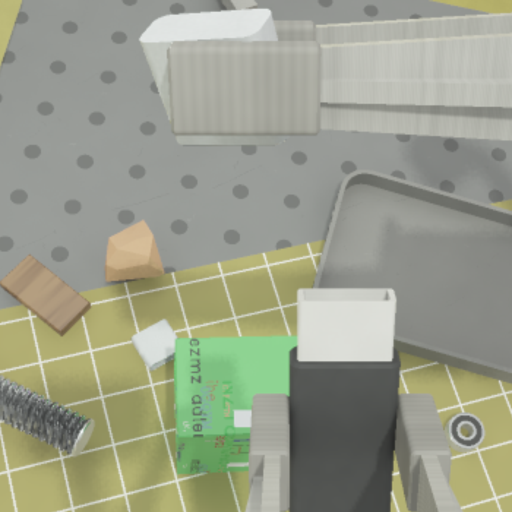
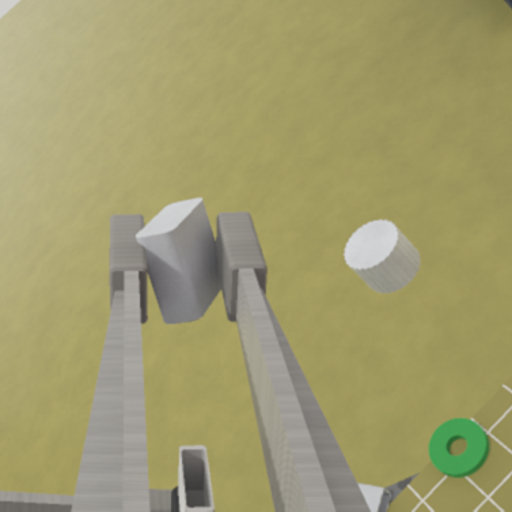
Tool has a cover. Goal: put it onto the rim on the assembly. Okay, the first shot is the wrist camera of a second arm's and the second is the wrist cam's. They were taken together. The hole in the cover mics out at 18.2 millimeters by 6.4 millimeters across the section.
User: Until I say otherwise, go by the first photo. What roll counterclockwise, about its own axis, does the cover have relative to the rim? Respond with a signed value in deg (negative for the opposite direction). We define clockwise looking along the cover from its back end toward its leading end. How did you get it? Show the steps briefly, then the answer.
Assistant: Across its leading end, its midline runs from [183, 131] to [293, 130]
Matched to the rim, that would run from [178, 145] to [297, 117]
So it's rolled about 22° clockwise
Final answer: -22

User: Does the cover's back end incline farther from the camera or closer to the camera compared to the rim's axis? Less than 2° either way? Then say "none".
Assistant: closer

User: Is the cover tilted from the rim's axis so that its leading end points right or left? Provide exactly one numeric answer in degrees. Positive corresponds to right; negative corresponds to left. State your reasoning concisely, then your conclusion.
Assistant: Leading end at [237, 131]
10 mm back along its center line: [220, 77]
If it were straight, that would be at [235, 69]
The difference has a component of 14.3 px left
At about 6.27 px/mm, that's 14.3 / 6.27 = 2.3 mm
Its back end leans asin(2.3 / 10) = 13° that way, so its leading end points right
Final answer: 13

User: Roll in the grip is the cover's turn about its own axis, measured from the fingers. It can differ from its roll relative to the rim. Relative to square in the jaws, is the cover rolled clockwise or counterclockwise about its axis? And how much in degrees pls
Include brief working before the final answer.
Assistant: Across its leading end, its midline runs from [183, 131] to [293, 130]
Square in the fingers, that would run from [178, 146] to [297, 116]
So it's rolled about 24° clockwise
Final answer: 24° clockwise

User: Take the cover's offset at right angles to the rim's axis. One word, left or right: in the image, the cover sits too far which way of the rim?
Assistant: left

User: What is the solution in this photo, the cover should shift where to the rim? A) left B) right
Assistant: B

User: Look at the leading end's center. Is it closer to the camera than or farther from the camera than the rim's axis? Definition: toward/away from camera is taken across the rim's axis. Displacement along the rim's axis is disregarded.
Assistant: farther

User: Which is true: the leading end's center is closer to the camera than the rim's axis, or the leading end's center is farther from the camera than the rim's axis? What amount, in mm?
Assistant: 1.1 mm farther

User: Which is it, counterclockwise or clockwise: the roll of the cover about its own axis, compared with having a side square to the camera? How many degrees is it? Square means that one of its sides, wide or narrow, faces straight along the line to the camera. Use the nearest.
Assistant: 32° clockwise
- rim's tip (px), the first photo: [346, 295]
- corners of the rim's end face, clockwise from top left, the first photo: [297, 288], [393, 288], [396, 301], [298, 301]
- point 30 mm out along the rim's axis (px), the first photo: [352, 127]
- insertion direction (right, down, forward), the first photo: [0.00, 0.89, 0.46]
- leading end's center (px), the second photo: [197, 301]
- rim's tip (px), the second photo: [195, 477]
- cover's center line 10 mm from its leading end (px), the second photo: [182, 256]
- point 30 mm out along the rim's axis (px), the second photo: [199, 354]
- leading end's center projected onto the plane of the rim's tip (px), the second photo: [194, 411]
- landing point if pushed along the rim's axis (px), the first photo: [241, 292]

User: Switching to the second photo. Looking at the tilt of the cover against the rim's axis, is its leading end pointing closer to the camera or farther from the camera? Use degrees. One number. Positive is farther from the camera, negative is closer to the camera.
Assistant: -12

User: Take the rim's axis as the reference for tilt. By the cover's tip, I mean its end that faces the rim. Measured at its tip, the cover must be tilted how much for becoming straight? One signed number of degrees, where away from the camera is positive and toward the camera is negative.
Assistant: +12°

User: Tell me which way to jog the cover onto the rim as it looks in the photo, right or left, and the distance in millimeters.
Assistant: Right, 0.6 millimeters

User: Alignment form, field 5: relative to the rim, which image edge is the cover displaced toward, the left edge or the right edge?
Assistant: Left edge
